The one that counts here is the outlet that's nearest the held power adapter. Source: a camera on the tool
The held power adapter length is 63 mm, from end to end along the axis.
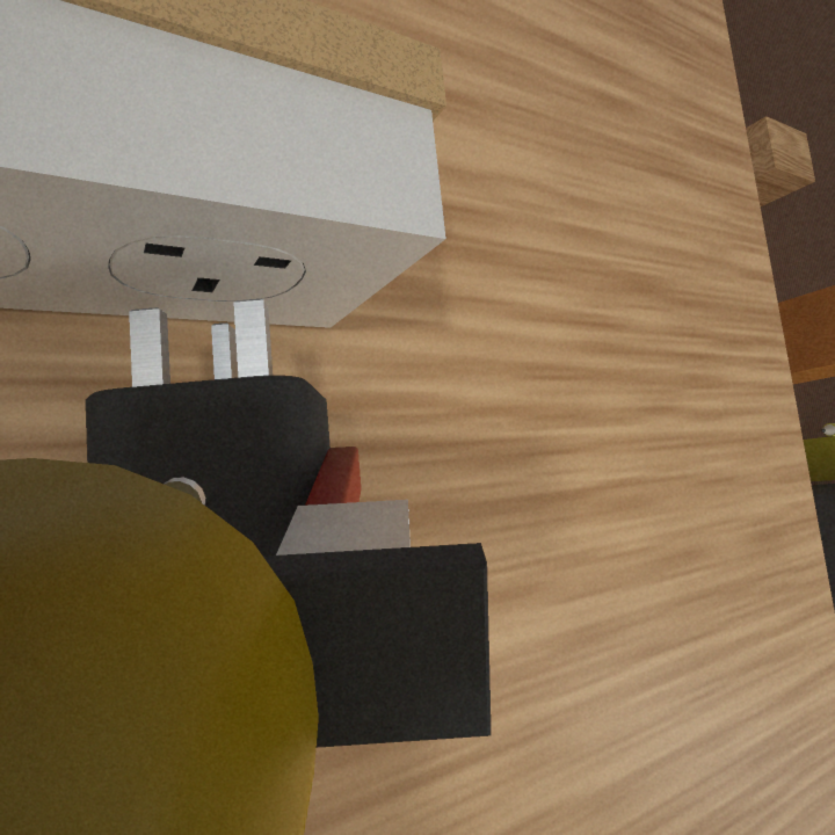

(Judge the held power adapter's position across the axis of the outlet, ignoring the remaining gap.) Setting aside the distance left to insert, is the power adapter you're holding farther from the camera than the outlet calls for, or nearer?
Farther

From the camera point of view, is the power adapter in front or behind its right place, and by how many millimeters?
Behind, 5.5 mm
